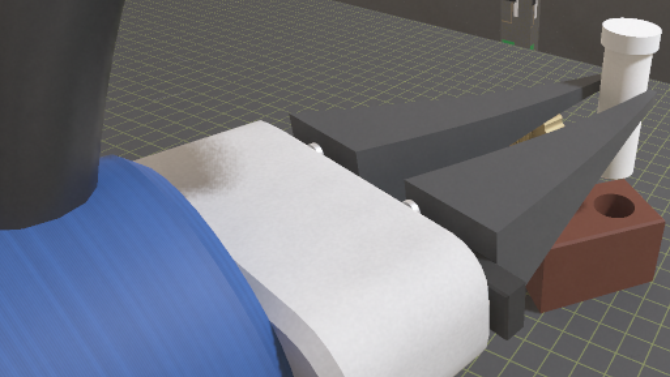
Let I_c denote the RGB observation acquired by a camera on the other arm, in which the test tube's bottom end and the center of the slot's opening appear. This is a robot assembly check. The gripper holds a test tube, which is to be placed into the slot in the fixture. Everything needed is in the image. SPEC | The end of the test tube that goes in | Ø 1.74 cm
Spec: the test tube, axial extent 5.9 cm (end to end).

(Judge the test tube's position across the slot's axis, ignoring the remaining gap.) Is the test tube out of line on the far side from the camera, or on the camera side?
On the camera side, 5.5 mm.
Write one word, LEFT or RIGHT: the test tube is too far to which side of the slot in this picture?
LEFT
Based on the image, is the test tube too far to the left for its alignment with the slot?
Yes
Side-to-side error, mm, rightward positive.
-3.2 mm
